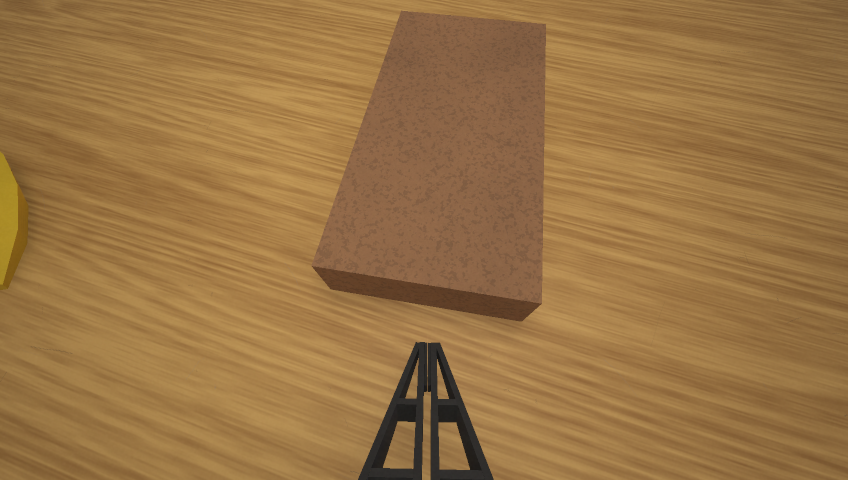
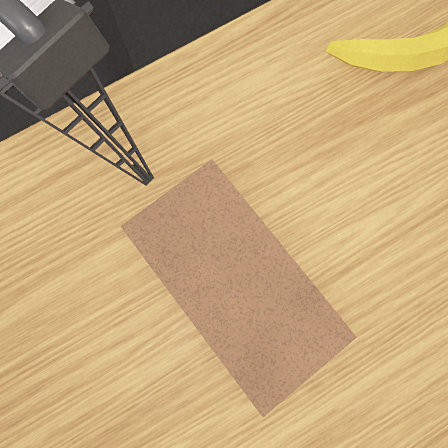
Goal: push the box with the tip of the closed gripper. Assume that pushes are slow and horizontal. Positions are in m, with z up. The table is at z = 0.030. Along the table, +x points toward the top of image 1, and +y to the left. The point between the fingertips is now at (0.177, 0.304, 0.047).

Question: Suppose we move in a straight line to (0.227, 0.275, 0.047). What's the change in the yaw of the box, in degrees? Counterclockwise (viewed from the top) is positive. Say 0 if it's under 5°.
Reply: 9
